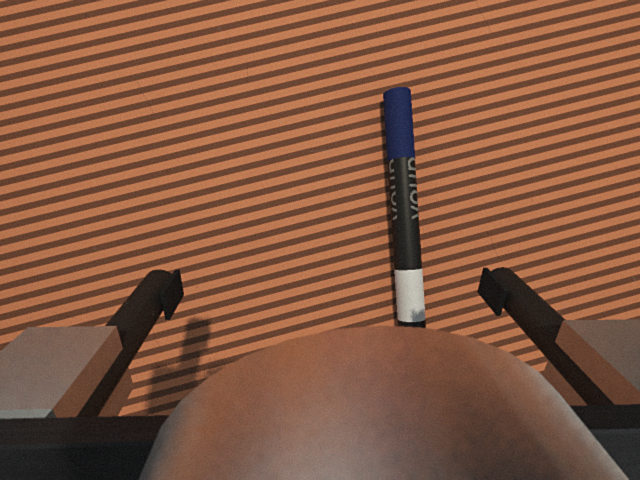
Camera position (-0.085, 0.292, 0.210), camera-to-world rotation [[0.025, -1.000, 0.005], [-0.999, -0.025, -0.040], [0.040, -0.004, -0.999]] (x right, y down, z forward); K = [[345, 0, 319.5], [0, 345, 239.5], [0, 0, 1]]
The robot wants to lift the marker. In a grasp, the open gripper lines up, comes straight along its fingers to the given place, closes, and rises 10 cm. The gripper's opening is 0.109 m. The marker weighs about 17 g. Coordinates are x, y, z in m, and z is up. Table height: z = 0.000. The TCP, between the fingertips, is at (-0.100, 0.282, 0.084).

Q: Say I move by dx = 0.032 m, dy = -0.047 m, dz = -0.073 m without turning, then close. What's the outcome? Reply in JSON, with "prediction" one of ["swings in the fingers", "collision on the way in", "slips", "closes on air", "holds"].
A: {"prediction": "holds"}
